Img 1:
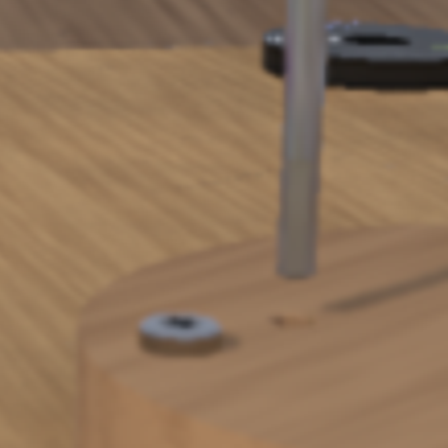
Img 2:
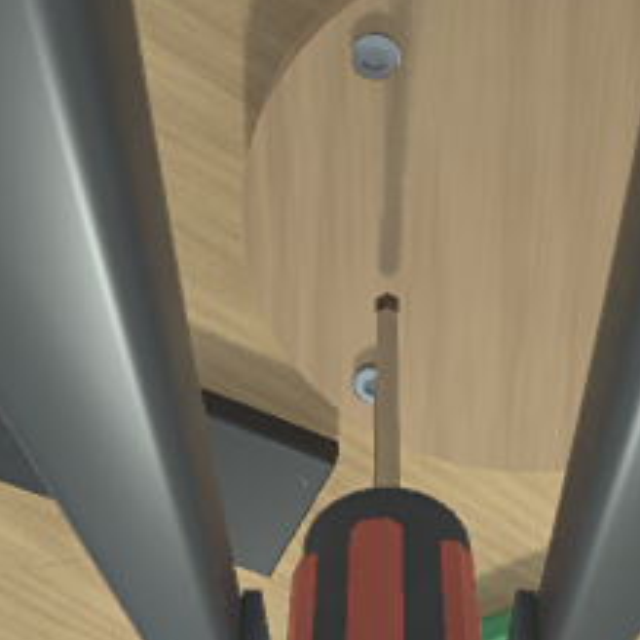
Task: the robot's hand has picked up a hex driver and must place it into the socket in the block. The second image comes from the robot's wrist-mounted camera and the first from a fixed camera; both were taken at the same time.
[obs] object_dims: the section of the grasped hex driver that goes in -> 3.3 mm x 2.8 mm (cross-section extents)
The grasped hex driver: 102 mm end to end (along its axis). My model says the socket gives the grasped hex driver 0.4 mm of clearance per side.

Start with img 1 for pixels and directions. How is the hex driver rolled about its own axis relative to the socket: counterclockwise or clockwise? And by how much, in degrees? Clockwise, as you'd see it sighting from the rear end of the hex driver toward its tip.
Unclear from this view: probably between 25 degrees clockwise and 10 degrees counterclockwise. I'd look again from closer, or from another side.
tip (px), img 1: [295, 276]
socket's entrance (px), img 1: [294, 320]
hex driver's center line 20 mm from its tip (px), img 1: [306, 33]
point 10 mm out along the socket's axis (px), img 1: [299, 202]
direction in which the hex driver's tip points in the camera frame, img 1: [-0.03, 0.95, 0.30]
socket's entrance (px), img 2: [386, 304]
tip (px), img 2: [386, 317]
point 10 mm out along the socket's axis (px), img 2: [386, 336]
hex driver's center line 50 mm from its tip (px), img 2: [386, 519]
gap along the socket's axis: 4 mm
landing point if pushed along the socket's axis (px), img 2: [386, 305]
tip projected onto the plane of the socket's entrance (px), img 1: [293, 320]
